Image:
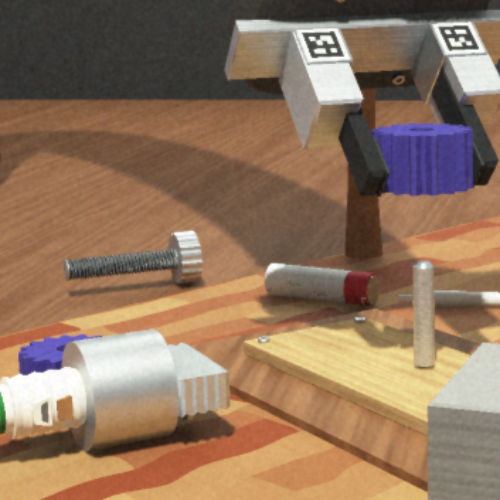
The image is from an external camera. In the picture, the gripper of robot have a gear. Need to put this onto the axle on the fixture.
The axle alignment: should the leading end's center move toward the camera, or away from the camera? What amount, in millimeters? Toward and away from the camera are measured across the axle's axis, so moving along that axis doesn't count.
away, 0.1 mm
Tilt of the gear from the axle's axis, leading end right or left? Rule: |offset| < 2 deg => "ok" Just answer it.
ok
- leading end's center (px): (422, 187)
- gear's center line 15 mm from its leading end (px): (422, 143)
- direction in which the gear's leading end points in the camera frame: [0.03, 0.98, 0.19]
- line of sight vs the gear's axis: 80 deg
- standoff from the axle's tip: 26.0 mm
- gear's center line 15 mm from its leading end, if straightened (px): (422, 143)
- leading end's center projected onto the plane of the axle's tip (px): (423, 262)
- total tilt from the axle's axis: 0 deg
